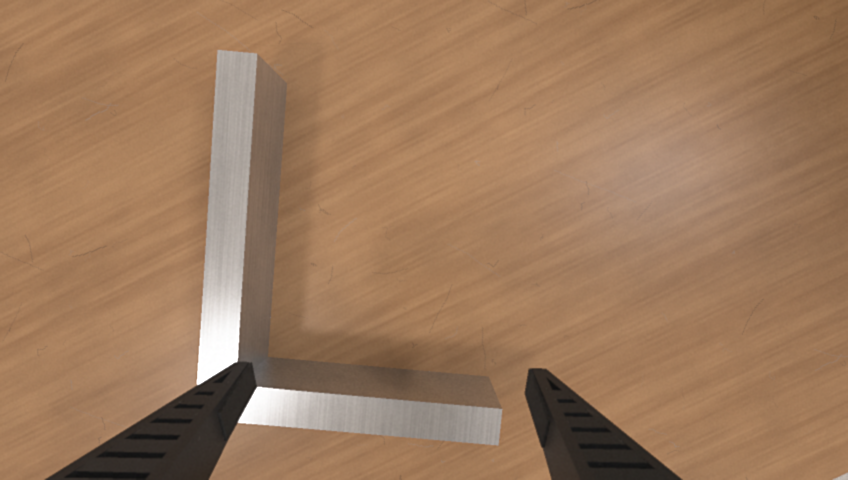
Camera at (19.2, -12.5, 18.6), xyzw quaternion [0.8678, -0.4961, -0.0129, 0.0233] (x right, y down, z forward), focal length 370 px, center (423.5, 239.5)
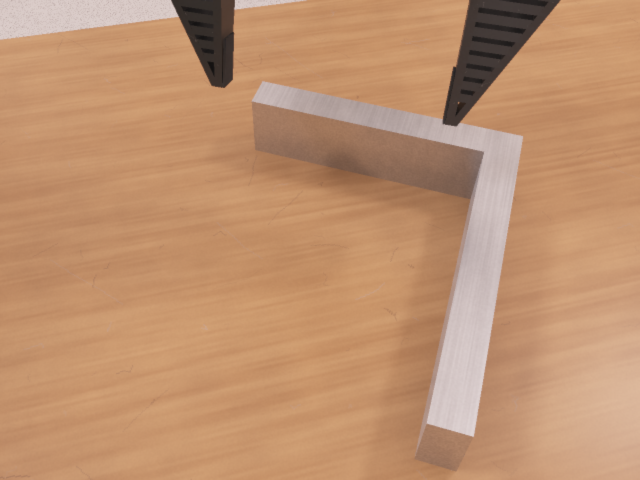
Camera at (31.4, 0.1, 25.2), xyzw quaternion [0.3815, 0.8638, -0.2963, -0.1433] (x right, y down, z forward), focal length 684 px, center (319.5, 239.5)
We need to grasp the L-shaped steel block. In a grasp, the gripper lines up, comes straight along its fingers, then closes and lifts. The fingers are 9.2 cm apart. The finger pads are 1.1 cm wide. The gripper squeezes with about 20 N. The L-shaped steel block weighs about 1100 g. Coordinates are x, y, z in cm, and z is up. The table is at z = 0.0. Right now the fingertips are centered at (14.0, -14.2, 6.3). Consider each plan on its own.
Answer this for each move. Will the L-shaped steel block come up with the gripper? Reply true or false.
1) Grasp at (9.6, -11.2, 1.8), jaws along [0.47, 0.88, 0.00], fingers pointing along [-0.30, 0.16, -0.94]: false
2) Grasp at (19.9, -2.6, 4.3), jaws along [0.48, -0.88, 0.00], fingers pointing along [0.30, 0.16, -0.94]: false
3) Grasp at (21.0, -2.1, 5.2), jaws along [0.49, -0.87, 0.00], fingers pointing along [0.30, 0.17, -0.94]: false
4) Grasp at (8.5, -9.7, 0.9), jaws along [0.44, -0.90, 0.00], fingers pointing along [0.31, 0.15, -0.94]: false
